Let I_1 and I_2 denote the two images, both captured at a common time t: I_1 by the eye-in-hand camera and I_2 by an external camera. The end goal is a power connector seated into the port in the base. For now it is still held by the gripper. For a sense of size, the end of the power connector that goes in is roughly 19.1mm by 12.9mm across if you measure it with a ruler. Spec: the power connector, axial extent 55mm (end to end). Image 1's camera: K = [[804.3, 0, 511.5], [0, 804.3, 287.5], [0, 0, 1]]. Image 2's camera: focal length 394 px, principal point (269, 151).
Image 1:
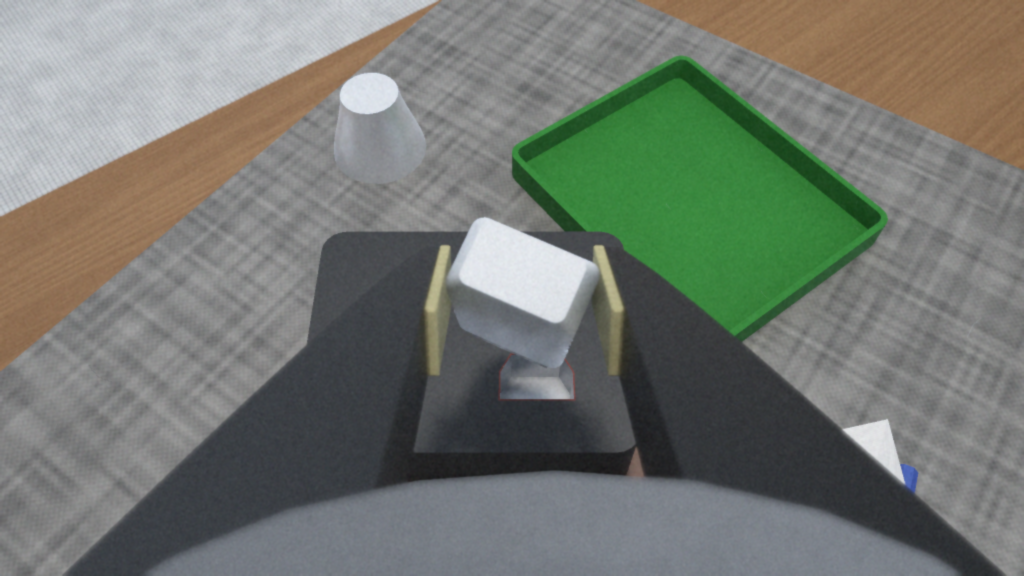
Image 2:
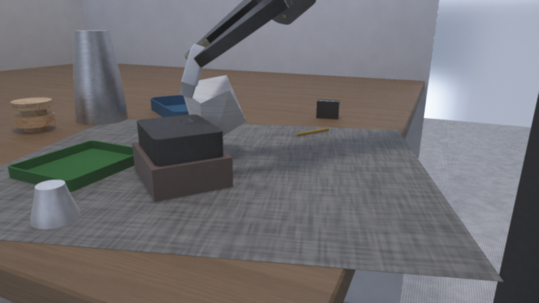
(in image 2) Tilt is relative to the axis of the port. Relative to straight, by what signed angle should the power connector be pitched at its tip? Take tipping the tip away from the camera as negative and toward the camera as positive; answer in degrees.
-6°
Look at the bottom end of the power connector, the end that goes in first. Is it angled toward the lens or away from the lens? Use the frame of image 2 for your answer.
toward
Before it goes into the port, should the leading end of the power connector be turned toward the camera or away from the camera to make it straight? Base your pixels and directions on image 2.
away
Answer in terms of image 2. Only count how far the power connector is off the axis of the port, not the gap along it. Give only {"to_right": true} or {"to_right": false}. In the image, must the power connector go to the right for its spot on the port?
{"to_right": false}
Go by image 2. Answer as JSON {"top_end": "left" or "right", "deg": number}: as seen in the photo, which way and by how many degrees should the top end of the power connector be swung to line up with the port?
{"top_end": "left", "deg": 19}
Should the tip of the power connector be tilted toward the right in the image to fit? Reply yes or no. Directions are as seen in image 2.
yes
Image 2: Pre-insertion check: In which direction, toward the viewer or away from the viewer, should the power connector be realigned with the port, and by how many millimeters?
Away from the viewer, 4 mm
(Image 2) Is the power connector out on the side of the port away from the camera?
No
